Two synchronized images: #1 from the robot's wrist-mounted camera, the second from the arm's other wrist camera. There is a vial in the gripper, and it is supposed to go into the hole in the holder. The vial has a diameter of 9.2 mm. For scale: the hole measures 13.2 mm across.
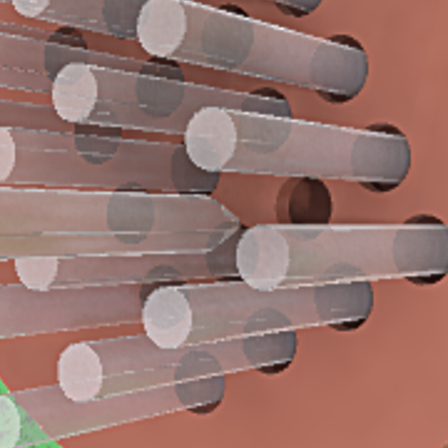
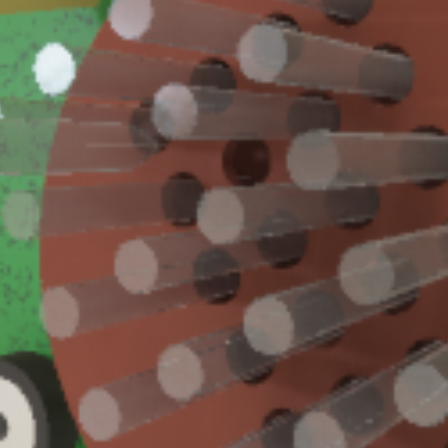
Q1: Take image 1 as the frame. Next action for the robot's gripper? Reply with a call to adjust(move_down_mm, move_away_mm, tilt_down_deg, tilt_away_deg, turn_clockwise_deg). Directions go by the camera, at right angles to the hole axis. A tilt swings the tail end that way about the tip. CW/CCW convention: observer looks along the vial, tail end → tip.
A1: adjust(-3.2, 4.5, 0, 0, 0)
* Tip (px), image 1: (235, 223)
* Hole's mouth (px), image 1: (303, 207)
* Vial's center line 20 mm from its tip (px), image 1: (152, 223)
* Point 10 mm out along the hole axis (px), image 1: (272, 206)
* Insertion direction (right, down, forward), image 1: [0.41, 0.00, 0.91]
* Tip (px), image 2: (154, 146)
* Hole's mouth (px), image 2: (246, 161)
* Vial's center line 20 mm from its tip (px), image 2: (83, 146)
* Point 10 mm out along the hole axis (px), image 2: (220, 162)
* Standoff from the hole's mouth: 26.7 mm
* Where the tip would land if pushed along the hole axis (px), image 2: (229, 146)
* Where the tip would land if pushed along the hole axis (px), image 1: (322, 223)
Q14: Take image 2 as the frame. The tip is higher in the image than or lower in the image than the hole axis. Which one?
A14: Higher
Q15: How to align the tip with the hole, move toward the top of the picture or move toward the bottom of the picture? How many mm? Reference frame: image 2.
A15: Down, 3.3 mm
